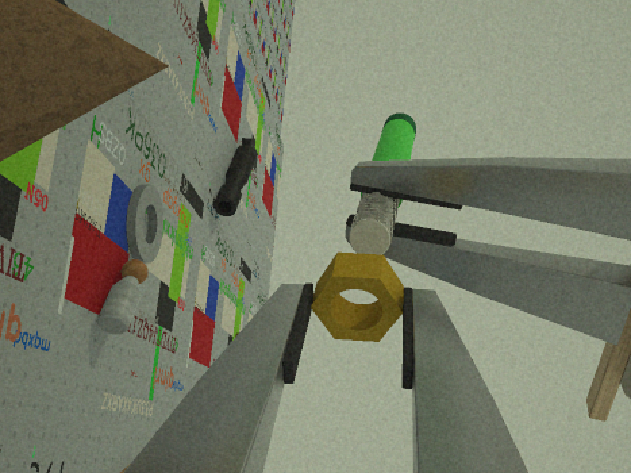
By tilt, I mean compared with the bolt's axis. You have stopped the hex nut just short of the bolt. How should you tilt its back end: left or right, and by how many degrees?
Left, 3°
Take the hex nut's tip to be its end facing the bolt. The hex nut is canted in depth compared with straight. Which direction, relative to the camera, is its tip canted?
Toward the camera
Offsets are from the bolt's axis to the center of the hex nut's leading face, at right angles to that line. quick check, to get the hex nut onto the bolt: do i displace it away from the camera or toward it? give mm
toward the camera, 3.7 mm
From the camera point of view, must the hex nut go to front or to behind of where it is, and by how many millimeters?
To front, 3.7 mm
